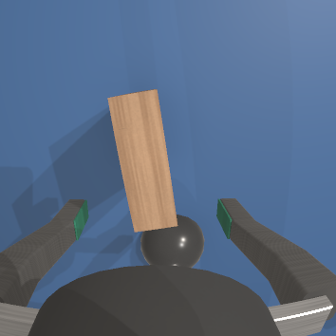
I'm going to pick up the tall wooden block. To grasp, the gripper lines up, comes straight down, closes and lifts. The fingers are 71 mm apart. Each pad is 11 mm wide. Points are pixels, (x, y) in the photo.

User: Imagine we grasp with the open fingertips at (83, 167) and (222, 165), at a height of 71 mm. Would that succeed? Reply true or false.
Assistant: true
